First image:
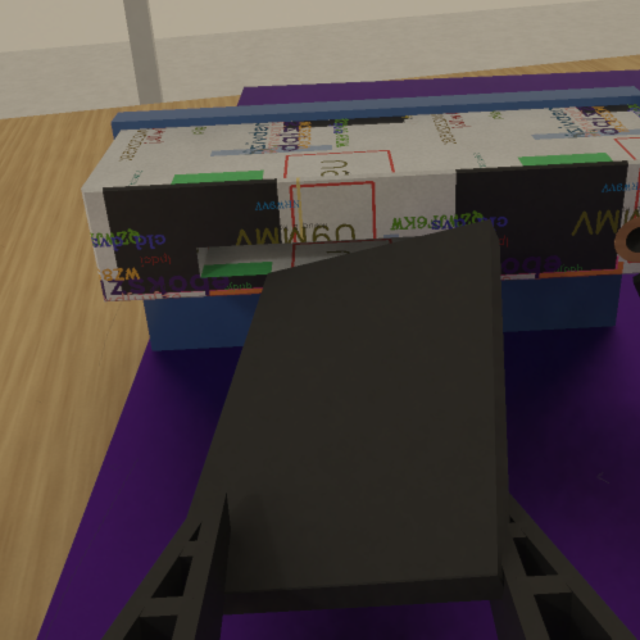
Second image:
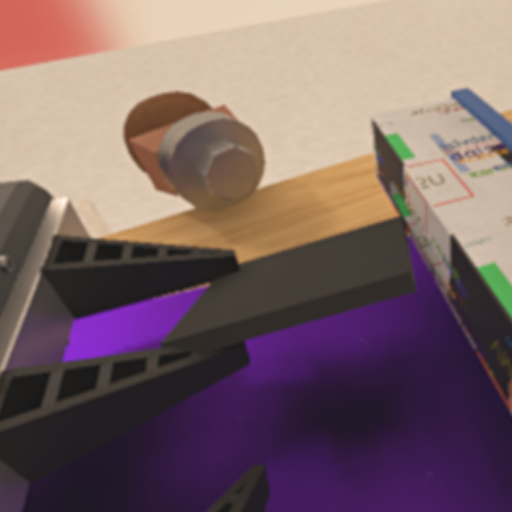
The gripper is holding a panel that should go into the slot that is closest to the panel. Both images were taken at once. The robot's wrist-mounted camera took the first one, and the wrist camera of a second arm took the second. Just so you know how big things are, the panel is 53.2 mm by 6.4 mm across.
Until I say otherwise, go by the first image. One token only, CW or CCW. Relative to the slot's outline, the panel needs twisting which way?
CW
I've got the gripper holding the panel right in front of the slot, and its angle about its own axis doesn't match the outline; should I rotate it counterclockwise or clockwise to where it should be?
Rotate it 21° clockwise.
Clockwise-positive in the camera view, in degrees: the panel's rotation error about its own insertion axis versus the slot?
-21°
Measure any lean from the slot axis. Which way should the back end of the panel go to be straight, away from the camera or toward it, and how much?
Toward the camera, 11 degrees.
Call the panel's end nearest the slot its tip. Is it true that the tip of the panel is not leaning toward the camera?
No
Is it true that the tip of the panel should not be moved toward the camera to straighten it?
Yes
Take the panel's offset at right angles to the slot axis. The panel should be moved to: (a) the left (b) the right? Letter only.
a
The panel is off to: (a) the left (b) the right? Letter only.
b
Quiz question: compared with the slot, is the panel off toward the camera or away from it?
Toward it
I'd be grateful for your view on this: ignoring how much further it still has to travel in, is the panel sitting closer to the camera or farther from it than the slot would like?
closer
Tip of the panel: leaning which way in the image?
Right
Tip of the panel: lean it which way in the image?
Left
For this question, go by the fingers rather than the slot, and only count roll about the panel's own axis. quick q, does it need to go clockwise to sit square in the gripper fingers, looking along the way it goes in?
yes
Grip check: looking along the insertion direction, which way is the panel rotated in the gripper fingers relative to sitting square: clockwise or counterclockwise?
Counterclockwise
